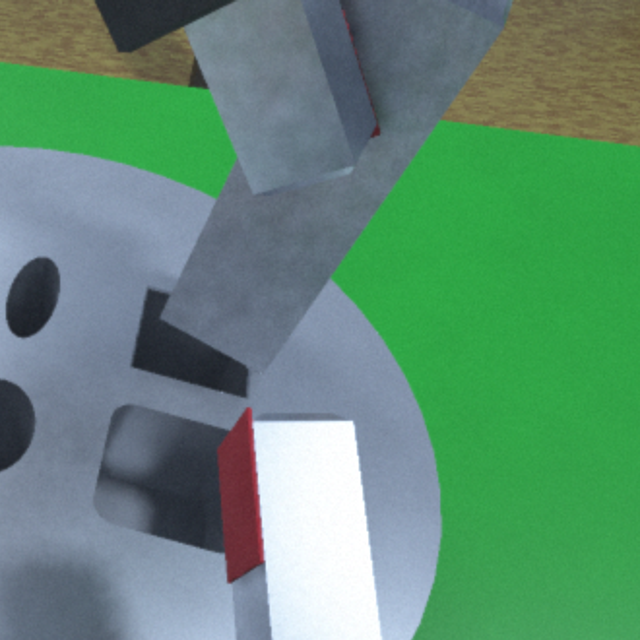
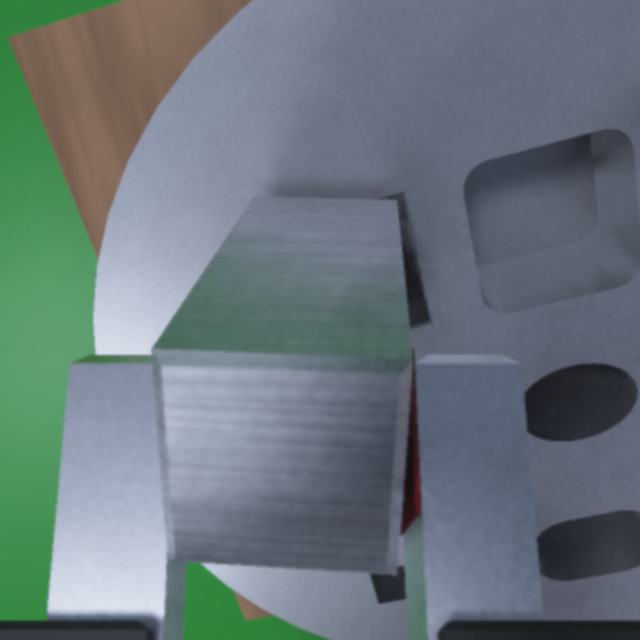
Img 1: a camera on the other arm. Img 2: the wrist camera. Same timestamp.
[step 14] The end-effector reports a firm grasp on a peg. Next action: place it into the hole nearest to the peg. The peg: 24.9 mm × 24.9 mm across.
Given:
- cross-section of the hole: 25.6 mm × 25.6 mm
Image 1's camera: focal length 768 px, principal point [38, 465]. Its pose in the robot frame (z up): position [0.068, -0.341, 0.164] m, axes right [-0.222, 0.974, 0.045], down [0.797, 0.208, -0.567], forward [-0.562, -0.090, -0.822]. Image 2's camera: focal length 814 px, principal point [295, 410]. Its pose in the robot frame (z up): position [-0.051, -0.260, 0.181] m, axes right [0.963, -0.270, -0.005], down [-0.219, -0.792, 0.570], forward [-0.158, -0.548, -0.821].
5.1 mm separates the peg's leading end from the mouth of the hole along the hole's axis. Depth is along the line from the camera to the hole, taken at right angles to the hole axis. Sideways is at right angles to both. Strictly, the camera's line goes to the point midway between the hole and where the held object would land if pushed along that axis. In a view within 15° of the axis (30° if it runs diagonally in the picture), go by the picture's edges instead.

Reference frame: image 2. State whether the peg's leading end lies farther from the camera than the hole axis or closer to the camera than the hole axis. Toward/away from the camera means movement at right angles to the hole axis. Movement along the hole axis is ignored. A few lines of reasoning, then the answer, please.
Image 2: tip at [323, 266], hole at [351, 277]
Image 1: tip at [227, 317], hole at [195, 339]
Let g be the gap along the axis, d the offset away from image 2's camera, and s the offset to the right in image 2
s ≈ -5.0 mm
In image 2 it looks -2.5 mm out along the axis: 0.34 g + 0.94 d + 0.04 s = -2.5
In image 1 it looks 7.1 mm out along the axis: 0.73 g + 0.01 d - 0.69 s = 7.1
Solving: g = 5.1 mm, d = -4.3 mm
Final answer: closer
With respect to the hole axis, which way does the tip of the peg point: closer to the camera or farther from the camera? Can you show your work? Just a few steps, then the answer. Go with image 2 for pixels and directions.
If it were straight, the peg would be seen about 19° from end-on
It's seen about 16° from end-on
Its tail end leans 19 - 16 = 3° closer to the camera, so its tip points farther from the camera
Final answer: farther
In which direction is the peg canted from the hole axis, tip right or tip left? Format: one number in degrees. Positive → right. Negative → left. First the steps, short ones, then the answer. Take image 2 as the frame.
Tip at [323, 266]
50 mm back along its center line: [300, 376]
If it were straight, that would be at [323, 396]
The difference has a component of 21.8 px left
At about 7.84 px/mm, that's 21.8 / 7.84 = 2.8 mm
Its tail end leans asin(2.8 / 50) = 3° that way, so its tip points right
Final answer: 3
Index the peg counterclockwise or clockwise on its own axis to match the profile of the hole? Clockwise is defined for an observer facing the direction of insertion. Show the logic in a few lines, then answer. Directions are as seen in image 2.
Across its tip, its midline runs from [262, 264] to [386, 268]
Matched to the hole, that would run from [264, 280] to [384, 251]
So it's rolled about 16° clockwise
Final answer: counterclockwise
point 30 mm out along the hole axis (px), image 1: [244, 234]
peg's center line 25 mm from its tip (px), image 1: [279, 227]
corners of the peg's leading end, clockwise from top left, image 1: [199, 268], [286, 314], [257, 372], [164, 321]
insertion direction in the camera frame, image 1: [-0.14, 0.54, 0.83]
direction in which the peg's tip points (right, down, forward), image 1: [-0.22, 0.56, 0.80]
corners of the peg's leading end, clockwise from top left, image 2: [261, 202], [389, 205], [382, 326], [263, 322]
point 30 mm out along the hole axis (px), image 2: [356, 343]
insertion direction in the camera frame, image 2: [0.03, -0.49, 0.87]
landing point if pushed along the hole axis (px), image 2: [323, 257]
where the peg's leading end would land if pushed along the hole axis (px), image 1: [219, 333]
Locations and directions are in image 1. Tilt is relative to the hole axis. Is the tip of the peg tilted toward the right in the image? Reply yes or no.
no
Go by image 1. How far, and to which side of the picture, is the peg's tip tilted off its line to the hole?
3° to the left
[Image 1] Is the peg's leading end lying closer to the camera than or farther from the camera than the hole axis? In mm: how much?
5.0 mm farther
